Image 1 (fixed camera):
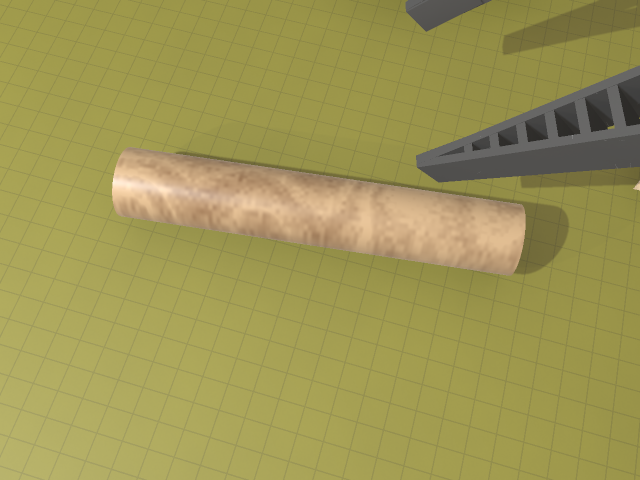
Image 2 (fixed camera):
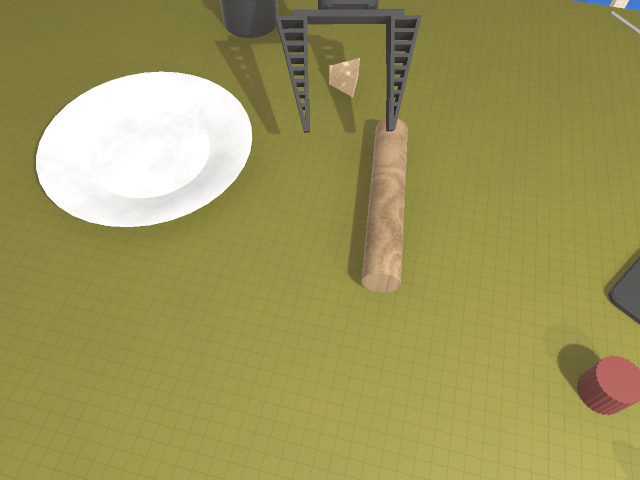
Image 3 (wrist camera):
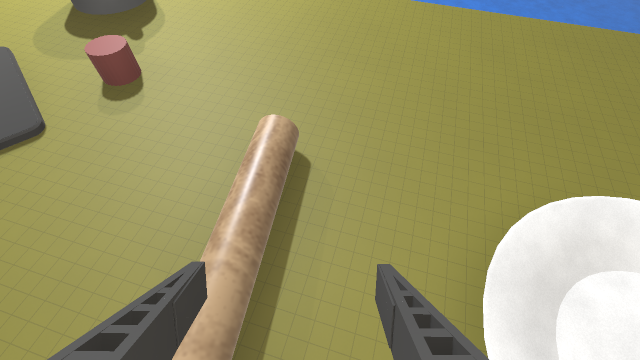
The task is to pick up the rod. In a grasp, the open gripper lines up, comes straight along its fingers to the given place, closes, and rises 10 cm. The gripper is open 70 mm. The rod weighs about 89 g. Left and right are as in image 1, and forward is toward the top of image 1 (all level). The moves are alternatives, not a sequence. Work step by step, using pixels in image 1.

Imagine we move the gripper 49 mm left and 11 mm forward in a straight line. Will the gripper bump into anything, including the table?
Path of the gripper's tip: (421, 89) to (304, 67)
Height above the table: 60 mm to 60 mm
Nothing is in the way.
Answer: No.

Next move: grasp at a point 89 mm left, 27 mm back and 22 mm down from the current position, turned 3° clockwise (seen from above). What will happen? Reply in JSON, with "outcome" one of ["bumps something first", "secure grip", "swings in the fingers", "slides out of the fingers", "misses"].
Open fingertips: (199, 245) and (219, 102)
Their height above the table: 38 mm
Way in: clear.
The fingers overlap it by 1 mm from their tips.
They meet a corner or a slope.
That's too steep for friction to hold.
Answer: {"outcome": "slides out of the fingers"}

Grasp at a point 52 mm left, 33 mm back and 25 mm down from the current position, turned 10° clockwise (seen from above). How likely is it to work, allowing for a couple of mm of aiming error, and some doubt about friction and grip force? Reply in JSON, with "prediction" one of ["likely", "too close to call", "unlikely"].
Open fingertips: (280, 262) and (310, 119)
Their height above the table: 34 mm
Way in: clear.
The fingers overlap it by 7 mm from their tips.
They meet a corner or a slope.
That's too steep for friction to hold.
Answer: {"prediction": "unlikely"}

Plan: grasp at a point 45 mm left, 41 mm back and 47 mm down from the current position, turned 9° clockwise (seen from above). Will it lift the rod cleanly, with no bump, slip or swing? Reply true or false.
Open fingertips: (301, 296) and (325, 158)
Their height above the table: 12 mm
Way in: clear.
The fingers overlap it by 40 mm from their tips.
Width at the pads: 32 mm
Once gripped, the pads press on it head-on.
Weight: about 89 g
Center of mass: (317, 210)
The pads can hold that.
Answer: true
